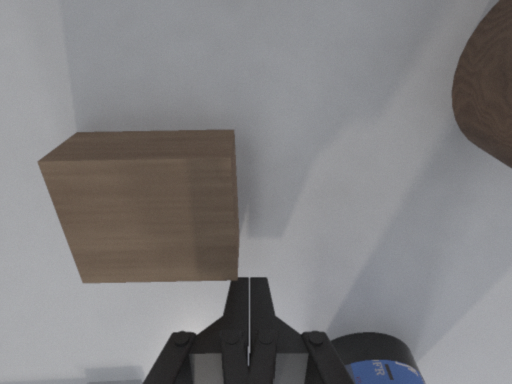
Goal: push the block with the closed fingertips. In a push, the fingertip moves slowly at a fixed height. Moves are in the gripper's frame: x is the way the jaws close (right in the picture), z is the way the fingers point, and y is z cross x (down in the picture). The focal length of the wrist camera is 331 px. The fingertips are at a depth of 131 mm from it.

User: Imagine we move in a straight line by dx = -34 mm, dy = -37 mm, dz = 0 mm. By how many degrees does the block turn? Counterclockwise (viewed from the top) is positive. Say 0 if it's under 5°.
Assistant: 0
